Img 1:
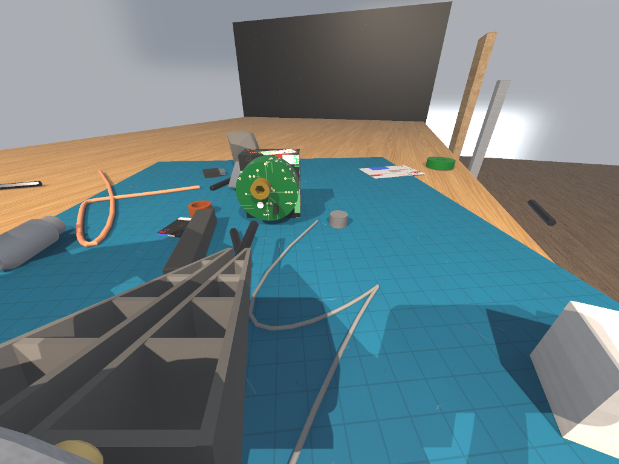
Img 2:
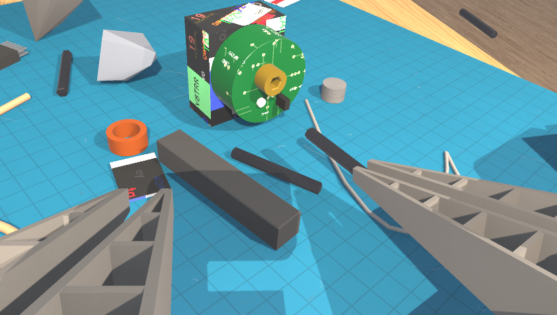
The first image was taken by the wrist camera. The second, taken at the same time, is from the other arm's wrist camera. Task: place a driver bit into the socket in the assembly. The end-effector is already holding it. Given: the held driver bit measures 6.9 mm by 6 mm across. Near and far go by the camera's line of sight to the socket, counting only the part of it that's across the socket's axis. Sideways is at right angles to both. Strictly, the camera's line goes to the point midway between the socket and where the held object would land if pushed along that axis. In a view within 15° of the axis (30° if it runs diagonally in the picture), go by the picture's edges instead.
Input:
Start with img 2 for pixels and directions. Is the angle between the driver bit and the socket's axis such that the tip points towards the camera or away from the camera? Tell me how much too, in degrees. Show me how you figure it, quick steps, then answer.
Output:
Tip at (309, 132)
30 mm back along its center line: (348, 163)
If it were straight, that would be at (348, 163)
The difference has a component of 0.1 px away from the camera
At about 1.0 px/mm, that's 0.1 / 1.0 = 0.1 mm
Its rear end leans asin(0.1 / 30) = 0° that way
=> 0°

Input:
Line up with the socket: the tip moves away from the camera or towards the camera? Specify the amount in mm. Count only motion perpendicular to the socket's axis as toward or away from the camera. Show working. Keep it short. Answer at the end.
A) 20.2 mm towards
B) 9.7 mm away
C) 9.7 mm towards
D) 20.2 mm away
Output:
Img 2: tip at (309, 132), socket at (275, 83)
Img 1: tip at (254, 224), socket at (259, 190)
Let g be the gap along the axis, d the offset away from img 2's camera, and s the offset downward in img 2
s ≈ 10.1 mm
In img 2 it looks 29.0 mm out along the axis: 0.74 g + 0.67 d - 0.02 s = 29.0
In img 1 it looks 7.2 mm across the axis (right is positive): 0.97 d - 0.22 s = 7.2
Solving: g = 30.7 mm, d = 9.7 mm
=> C
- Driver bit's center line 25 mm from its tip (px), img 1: (246, 243)
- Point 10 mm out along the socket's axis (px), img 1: (257, 195)
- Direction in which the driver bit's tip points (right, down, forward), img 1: [0.00, -0.50, 0.87]
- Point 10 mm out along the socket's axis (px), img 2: (287, 91)
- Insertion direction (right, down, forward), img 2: [-0.61, -0.53, 0.58]
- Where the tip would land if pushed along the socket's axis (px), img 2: (273, 105)
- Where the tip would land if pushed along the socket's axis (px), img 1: (261, 206)

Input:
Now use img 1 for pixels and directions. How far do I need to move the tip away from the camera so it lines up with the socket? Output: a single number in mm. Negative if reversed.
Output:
-12.3

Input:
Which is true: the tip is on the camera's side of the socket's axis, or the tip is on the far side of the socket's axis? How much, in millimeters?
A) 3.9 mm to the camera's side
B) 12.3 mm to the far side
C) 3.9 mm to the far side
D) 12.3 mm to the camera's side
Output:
B
